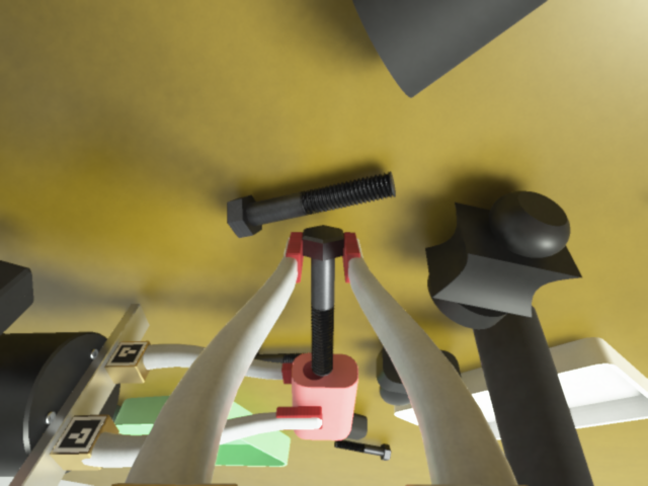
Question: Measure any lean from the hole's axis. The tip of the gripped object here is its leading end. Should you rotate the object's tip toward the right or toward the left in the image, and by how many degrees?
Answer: Toward the left, 2°

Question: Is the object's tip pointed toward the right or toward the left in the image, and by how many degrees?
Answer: Toward the right, 2°

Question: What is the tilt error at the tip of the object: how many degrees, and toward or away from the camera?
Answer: 10° toward the camera

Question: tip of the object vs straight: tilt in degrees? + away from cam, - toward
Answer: -10°

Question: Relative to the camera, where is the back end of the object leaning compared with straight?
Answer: Away from the camera

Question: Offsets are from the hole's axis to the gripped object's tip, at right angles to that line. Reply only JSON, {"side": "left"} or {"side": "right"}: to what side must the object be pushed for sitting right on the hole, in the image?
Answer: {"side": "left"}

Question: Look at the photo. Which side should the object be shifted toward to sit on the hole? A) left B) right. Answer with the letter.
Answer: A

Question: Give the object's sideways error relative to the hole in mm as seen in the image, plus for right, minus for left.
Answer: +3.5 mm
